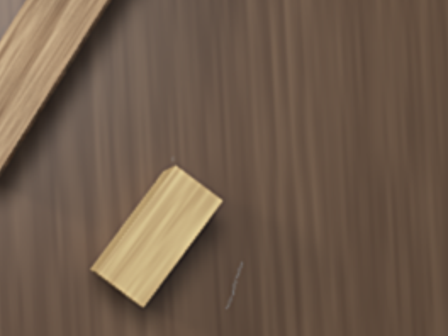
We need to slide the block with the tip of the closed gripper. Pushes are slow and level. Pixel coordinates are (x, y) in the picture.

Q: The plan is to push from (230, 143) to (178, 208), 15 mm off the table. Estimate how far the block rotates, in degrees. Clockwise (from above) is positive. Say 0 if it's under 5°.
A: 0
